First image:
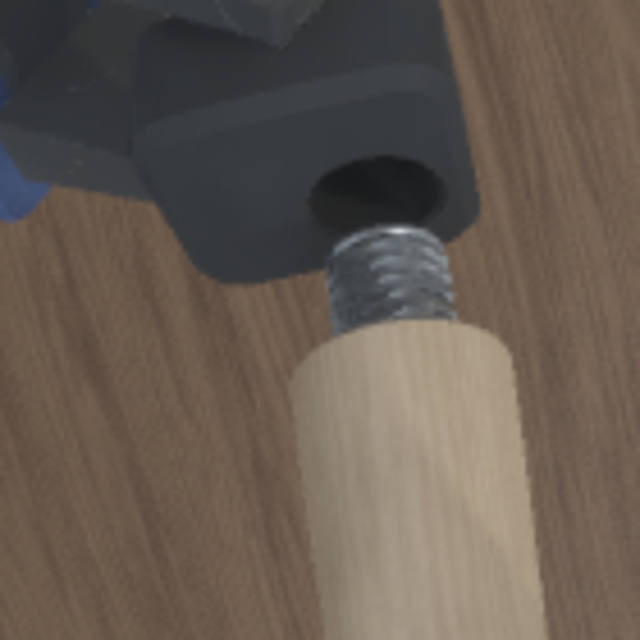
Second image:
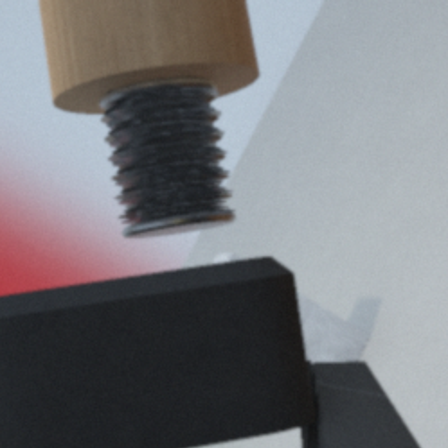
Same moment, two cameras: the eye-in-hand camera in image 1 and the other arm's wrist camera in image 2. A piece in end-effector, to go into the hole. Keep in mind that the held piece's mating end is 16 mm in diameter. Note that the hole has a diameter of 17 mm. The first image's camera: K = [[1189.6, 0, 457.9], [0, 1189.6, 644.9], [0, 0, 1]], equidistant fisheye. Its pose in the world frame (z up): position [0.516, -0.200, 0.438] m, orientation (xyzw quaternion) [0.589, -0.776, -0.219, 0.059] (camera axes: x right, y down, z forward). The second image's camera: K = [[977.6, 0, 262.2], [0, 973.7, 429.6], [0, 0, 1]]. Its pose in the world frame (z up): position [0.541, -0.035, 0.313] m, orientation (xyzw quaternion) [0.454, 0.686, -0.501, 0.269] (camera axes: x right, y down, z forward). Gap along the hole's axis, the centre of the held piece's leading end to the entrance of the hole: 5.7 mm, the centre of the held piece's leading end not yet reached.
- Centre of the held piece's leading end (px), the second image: [179, 230]
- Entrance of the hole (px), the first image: [376, 201]
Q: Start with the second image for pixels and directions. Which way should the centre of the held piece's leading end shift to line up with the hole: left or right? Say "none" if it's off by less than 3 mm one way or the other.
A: Left
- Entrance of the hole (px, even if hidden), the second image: [150, 278]
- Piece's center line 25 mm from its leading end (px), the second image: [148, 35]
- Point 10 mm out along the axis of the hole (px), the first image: [384, 264]
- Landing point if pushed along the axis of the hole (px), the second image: [186, 272]
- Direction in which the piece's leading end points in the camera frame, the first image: [-0.14, -0.95, 0.27]
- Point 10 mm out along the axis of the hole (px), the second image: [137, 202]
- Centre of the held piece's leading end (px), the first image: [385, 258]
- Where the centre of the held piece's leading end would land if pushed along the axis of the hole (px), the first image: [380, 223]
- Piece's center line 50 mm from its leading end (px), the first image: [435, 628]
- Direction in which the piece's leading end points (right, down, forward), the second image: [0.15, 0.98, 0.15]
